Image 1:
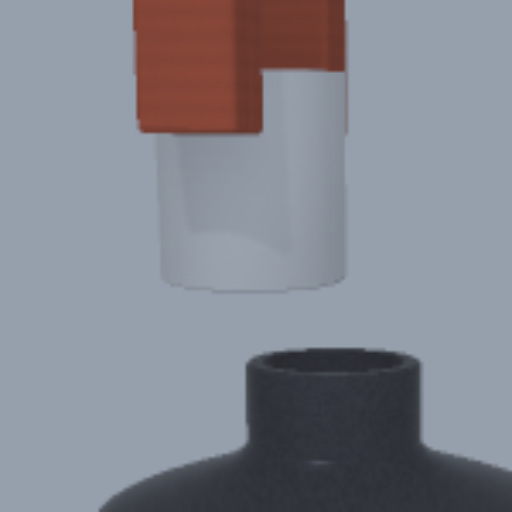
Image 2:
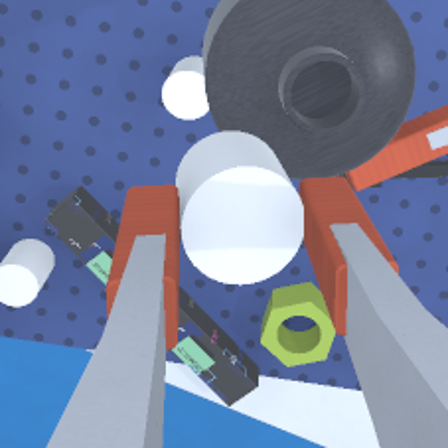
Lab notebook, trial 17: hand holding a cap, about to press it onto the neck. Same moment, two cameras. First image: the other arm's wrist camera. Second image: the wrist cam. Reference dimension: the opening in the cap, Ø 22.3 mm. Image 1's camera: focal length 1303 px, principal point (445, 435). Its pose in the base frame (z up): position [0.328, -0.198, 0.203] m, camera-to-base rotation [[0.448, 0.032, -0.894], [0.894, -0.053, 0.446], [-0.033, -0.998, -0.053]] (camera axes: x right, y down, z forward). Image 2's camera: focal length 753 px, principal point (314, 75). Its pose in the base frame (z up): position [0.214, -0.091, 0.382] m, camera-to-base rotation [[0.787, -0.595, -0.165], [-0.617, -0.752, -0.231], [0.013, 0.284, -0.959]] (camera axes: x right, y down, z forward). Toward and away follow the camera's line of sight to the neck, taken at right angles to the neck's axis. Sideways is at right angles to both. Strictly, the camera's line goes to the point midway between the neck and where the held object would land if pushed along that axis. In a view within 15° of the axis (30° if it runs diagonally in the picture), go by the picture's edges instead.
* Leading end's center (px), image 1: (254, 277)
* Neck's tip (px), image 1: (334, 360)
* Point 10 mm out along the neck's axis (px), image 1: (333, 276)
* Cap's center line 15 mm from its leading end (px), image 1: (251, 168)
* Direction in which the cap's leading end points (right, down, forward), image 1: [-0.02, 0.96, 0.27]
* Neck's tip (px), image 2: (325, 95)
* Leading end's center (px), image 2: (229, 182)
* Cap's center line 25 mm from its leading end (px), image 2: (242, 221)
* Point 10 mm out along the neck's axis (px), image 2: (332, 104)
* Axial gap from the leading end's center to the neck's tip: 7.1 mm
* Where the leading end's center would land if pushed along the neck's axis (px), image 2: (227, 172)
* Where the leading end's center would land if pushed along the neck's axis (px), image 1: (255, 328)
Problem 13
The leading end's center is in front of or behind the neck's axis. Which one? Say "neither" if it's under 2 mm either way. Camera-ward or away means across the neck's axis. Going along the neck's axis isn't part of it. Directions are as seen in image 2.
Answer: Behind
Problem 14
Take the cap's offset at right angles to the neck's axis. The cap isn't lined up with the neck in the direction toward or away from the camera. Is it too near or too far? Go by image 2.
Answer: Too far
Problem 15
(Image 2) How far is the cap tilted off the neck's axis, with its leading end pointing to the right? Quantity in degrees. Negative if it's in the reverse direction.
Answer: -3
